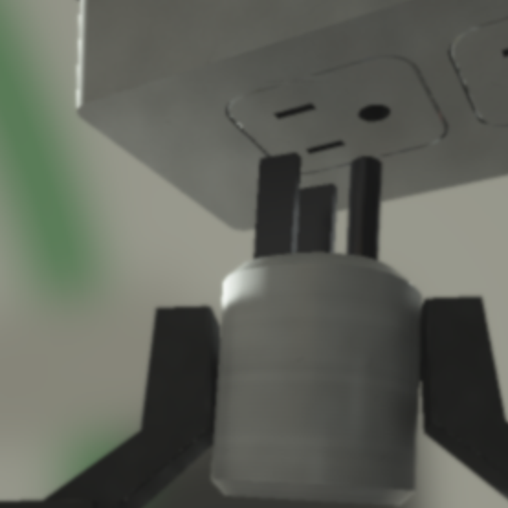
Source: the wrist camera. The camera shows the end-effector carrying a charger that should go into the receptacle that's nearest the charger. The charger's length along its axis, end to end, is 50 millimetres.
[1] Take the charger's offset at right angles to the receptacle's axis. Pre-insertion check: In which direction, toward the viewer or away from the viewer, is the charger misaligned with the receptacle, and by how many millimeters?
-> Toward the viewer, 6.5 mm
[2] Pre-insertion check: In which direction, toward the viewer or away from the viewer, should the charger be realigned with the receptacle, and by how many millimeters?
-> Away from the viewer, 6.5 mm
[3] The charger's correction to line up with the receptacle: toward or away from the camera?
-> Away
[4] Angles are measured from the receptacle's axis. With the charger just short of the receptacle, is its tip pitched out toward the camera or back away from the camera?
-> Out toward the camera
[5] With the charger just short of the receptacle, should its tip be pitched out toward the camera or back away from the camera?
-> Back away from the camera
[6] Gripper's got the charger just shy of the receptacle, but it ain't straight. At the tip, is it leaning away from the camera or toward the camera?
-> Toward
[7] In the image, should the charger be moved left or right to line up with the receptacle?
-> Right
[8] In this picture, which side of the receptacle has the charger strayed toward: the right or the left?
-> It has strayed toward the left.
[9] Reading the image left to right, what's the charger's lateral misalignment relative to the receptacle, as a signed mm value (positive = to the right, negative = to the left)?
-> -1.7 mm
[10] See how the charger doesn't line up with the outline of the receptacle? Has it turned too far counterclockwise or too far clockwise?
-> counterclockwise
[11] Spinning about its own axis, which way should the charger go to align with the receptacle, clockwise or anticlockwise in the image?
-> It should go clockwise.
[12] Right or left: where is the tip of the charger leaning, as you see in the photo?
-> right
